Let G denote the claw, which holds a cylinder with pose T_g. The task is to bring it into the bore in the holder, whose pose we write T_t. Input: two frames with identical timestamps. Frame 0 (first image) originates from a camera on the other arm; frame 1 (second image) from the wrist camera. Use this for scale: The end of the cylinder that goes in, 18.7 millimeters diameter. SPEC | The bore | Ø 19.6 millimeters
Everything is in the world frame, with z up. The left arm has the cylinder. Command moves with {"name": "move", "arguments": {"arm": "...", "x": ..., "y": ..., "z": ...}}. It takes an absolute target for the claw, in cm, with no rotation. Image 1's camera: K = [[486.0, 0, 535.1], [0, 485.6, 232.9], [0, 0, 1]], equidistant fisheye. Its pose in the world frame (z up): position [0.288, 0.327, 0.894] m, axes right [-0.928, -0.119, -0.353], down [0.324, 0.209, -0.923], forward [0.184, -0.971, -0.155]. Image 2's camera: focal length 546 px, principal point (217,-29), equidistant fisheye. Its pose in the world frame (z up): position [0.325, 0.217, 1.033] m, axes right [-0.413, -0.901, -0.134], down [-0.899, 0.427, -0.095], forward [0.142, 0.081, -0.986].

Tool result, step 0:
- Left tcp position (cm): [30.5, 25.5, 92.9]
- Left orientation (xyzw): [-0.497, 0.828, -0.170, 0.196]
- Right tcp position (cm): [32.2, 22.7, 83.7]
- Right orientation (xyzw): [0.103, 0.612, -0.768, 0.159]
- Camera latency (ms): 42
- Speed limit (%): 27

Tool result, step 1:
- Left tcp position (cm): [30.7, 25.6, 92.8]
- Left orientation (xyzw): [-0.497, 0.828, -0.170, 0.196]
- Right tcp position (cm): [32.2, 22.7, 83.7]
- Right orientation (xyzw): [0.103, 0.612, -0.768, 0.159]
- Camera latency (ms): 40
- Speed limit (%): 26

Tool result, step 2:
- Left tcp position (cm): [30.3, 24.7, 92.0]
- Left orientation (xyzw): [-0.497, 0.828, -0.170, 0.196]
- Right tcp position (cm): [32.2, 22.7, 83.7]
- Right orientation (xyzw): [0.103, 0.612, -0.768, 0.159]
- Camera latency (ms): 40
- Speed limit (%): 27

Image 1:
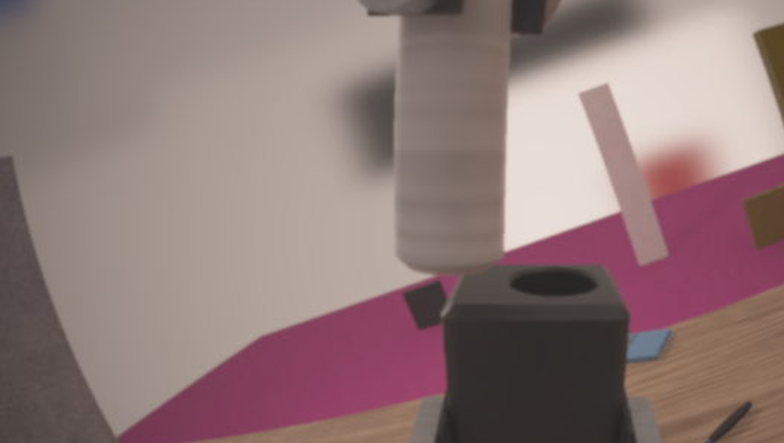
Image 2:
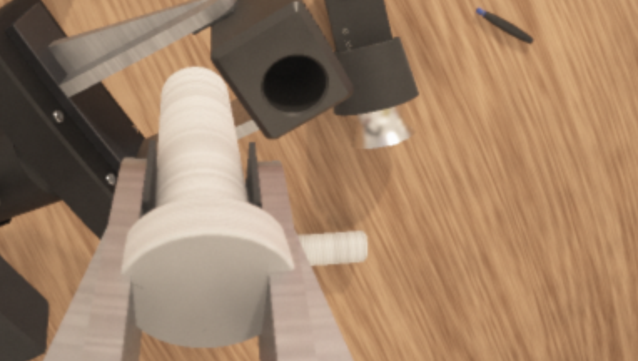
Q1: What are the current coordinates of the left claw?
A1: [30.3, 24.7, 92.0]
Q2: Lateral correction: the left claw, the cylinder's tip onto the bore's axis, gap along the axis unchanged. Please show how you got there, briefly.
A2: Now at [30.3, 24.7, 92.0]
Move by [-1.5, -2.6, -0.5]
x: 30.3 - 1.5 = 28.8
y: 24.7 - 2.6 = 22.1
z: 92.0 - 0.5 = 91.5
Answer: {"name": "move", "arguments": {"arm": "left", "x": 28.8, "y": 22.1, "z": 91.5}}
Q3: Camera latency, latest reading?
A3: 40 ms
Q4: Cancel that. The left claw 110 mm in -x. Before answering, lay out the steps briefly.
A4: Now at [30.3, 24.7, 92.0]
Move by [-11.0, 0.0, 0.0]
x: 30.3 - 11.0 = 19.3
y: 24.7 + 0.0 = 24.7
z: 92.0 + 0.0 = 92.0
Answer: {"name": "move", "arguments": {"arm": "left", "x": 19.3, "y": 24.7, "z": 92.0}}
